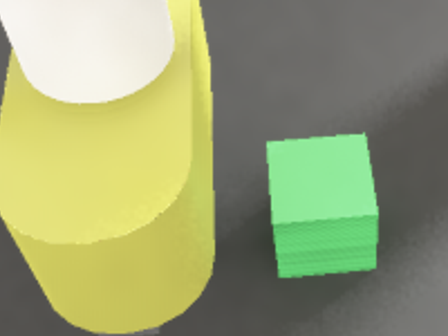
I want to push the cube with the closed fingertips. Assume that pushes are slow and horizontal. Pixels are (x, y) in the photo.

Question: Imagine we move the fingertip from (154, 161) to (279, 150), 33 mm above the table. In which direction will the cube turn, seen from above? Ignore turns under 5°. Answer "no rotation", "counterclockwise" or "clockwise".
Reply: clockwise
